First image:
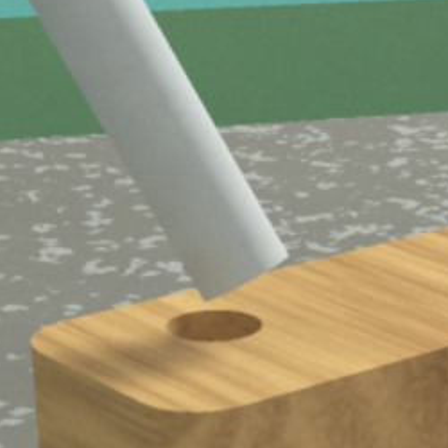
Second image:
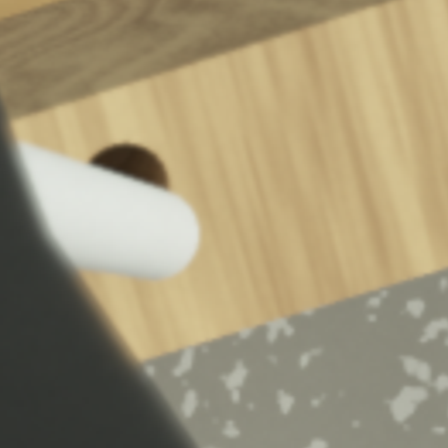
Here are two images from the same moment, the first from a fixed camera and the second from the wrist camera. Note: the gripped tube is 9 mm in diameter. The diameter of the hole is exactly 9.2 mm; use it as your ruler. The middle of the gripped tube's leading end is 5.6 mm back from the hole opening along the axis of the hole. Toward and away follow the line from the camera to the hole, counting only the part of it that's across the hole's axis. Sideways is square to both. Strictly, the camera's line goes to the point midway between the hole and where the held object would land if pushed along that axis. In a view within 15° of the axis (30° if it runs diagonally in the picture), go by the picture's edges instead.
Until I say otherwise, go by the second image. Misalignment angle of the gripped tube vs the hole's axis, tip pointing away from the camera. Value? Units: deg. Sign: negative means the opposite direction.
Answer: 29
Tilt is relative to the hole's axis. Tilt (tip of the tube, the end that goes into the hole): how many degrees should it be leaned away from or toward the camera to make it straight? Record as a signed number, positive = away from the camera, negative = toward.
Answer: -29°
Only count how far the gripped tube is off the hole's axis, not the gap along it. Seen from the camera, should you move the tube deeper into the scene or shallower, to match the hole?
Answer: Shallower
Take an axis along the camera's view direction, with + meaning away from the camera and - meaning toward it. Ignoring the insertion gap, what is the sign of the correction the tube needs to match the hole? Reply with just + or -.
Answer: -
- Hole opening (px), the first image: [214, 325]
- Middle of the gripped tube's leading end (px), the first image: [246, 277]
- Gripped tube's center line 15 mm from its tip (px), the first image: [164, 136]
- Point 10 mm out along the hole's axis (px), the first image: [209, 225]
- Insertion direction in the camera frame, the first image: [-0.04, 0.92, 0.40]
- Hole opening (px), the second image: [124, 186]
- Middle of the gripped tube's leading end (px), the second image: [153, 234]
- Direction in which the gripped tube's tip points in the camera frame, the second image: [0.39, 0.07, 0.92]
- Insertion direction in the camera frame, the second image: [0.00, -0.27, 0.96]
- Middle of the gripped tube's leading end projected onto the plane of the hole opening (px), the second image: [144, 219]
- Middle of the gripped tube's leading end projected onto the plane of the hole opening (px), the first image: [248, 334]
